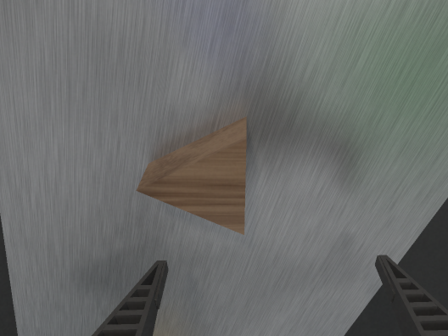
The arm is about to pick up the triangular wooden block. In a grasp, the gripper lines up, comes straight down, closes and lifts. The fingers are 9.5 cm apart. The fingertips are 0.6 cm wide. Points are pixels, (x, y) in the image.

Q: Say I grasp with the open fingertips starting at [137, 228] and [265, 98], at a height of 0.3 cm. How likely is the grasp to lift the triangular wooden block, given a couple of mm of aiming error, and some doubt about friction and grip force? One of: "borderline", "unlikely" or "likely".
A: likely
